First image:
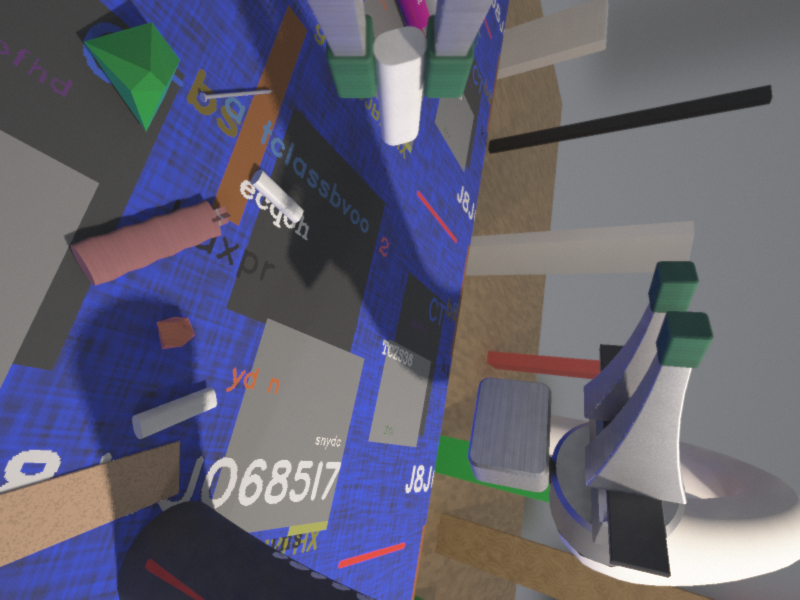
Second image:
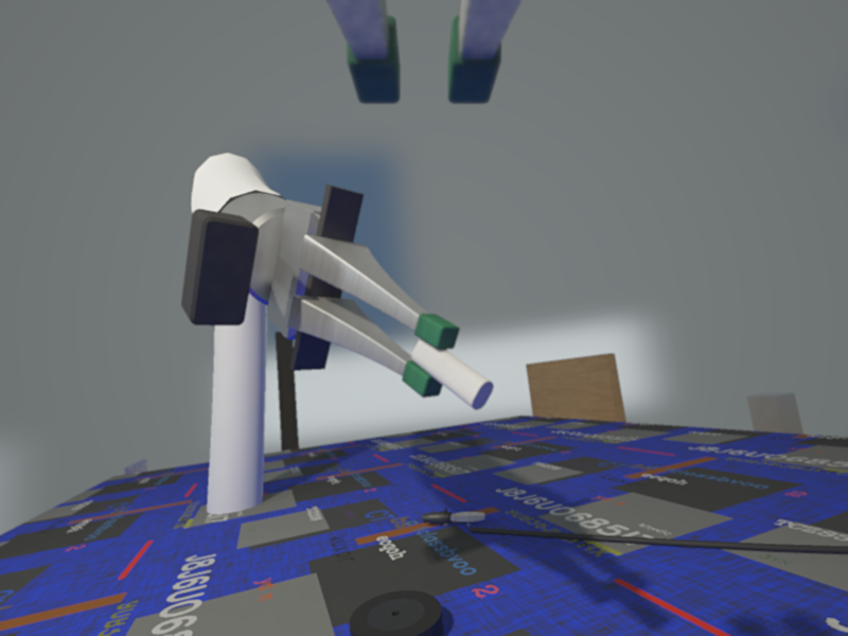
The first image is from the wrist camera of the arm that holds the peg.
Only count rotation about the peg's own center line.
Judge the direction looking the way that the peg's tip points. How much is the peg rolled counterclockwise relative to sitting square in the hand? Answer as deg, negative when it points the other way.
16
